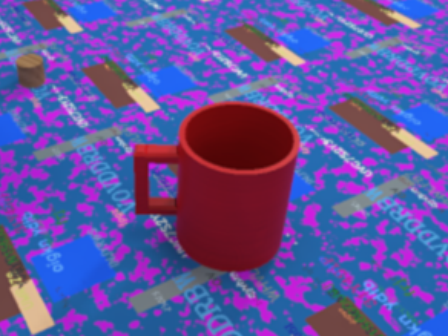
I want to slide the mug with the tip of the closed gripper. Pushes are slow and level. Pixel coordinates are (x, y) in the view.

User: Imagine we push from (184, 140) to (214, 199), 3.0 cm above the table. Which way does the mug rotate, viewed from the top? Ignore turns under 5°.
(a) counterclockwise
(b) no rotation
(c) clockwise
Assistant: a
